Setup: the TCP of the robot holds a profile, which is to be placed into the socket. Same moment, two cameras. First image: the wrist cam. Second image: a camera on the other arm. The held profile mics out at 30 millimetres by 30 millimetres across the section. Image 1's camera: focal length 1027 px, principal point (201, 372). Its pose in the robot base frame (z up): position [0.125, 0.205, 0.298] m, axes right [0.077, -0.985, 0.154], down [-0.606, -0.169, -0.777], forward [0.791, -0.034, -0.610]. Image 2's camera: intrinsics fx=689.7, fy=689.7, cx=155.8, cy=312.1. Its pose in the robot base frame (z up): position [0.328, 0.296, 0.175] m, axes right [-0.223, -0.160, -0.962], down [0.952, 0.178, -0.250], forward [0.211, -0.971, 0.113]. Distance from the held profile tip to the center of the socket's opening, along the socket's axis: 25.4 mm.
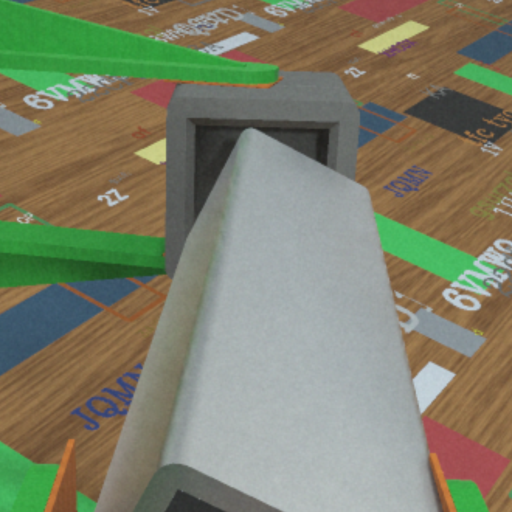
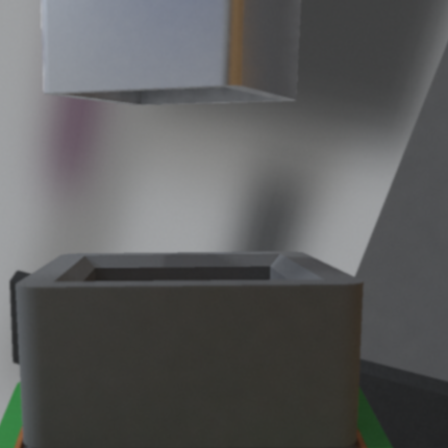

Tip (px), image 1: (275, 220)
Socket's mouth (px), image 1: (259, 195)
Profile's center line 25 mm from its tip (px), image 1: (272, 257)
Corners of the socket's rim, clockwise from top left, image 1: (194, 126), (330, 130), (320, 260), (192, 256)
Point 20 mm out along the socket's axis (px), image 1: (260, 218)
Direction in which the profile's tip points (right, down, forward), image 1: [0.09, -0.42, 0.91]
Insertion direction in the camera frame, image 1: [0.04, -0.41, 0.91]
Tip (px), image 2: (176, 97)
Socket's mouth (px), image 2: (184, 265)
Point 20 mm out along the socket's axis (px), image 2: (184, 132)
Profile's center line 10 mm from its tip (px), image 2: (177, 27)
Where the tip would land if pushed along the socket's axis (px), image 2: (177, 263)
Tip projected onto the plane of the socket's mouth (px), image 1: (272, 191)

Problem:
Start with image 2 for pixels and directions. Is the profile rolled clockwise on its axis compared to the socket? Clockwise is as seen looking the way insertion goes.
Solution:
Yes

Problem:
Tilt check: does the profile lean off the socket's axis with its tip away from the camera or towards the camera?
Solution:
Away

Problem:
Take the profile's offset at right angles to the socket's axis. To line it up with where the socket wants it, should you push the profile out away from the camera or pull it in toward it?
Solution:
Pull in

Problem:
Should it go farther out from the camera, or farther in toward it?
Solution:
Farther in toward the camera, 3 mm.

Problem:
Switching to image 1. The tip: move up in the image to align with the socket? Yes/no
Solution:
No

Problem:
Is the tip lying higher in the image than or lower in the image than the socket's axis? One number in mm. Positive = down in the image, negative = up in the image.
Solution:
-1
